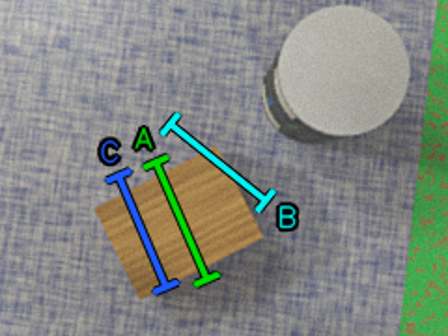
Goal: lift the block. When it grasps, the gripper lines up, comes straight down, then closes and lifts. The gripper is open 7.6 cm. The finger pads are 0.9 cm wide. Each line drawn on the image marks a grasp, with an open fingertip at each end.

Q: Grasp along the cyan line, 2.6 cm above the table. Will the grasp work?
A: No
